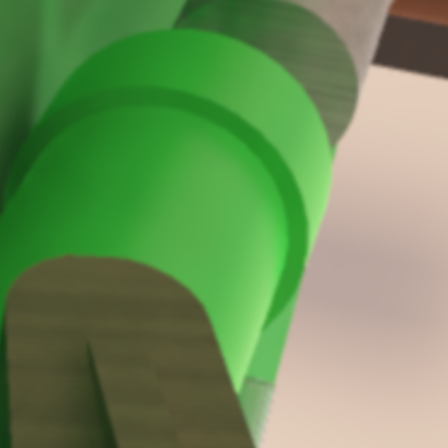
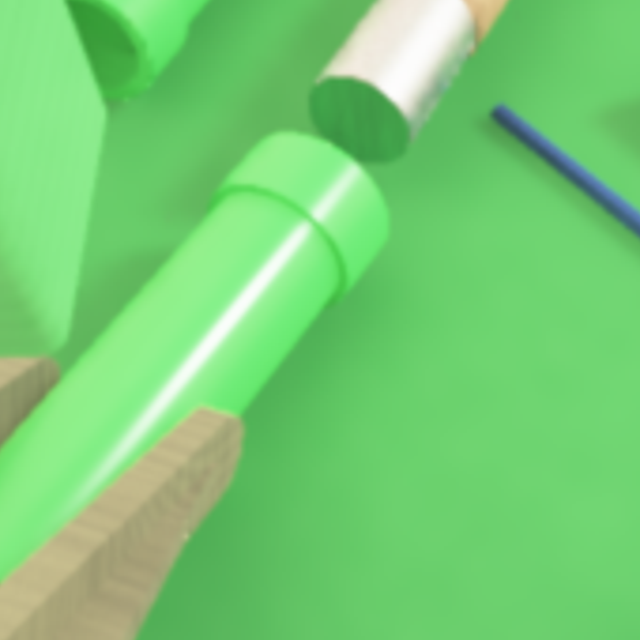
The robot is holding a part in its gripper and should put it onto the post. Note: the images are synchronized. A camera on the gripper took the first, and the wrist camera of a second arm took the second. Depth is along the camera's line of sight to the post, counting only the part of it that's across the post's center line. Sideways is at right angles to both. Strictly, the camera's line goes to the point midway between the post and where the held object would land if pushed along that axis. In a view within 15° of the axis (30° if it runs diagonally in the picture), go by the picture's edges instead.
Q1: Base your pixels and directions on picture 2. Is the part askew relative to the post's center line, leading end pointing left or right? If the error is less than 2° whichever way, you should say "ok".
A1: right
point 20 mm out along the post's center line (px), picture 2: [298, 207]
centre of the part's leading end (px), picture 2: [319, 196]
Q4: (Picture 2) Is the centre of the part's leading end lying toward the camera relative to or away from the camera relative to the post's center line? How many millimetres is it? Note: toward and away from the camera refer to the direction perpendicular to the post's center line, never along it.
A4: away, 2.5 mm
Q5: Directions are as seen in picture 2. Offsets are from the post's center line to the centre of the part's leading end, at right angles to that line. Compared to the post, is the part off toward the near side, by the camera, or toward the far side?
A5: Toward the far side, 2.5 mm.
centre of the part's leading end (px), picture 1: [183, 163]
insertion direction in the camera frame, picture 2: [0.36, -0.67, 0.65]
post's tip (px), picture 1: [254, 86]
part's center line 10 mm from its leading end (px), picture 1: [155, 218]
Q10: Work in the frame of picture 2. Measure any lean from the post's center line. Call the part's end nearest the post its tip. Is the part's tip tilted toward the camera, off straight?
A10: Yes.
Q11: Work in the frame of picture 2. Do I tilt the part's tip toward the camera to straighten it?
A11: No.
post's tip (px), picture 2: [358, 120]
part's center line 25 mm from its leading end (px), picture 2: [222, 313]
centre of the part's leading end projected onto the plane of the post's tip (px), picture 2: [361, 136]
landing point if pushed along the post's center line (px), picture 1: [219, 80]
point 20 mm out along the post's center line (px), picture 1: [205, 207]
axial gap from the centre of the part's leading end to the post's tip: 14.2 mm
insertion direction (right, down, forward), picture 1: [0.39, -0.54, 0.74]
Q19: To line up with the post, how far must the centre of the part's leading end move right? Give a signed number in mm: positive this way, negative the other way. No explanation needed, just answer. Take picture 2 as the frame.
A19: -1.6
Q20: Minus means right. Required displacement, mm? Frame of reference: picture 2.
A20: 1.6 mm
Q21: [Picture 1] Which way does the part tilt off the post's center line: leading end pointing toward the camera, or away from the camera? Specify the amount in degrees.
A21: away, 5°
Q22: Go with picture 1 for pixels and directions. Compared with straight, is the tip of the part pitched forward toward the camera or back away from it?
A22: The tip is pitched back away from the camera.
